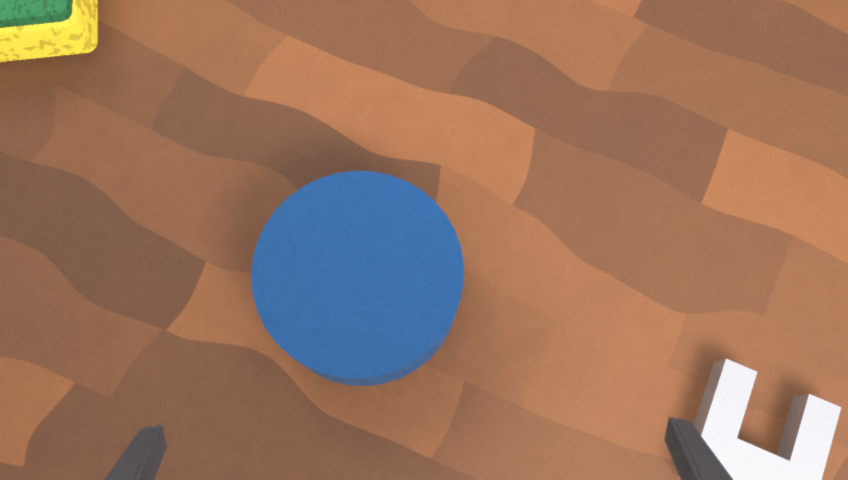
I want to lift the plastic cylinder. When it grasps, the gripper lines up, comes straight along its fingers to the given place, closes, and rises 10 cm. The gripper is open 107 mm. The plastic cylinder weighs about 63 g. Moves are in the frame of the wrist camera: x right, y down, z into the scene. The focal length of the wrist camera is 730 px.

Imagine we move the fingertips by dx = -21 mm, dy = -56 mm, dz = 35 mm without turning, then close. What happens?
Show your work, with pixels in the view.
Open fingertips: (132, 184) and (541, 180)
Their height above the table: 42 mm
Way in: clear.
Between the pads: nothing. They close 20 mm to the side of it.
Answer: The fingers miss it, and close on air.

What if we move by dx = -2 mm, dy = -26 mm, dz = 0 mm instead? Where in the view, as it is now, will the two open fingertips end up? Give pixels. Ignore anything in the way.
(153, 315) and (654, 308)

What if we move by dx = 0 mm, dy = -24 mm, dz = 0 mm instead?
(165, 322) and (666, 315)
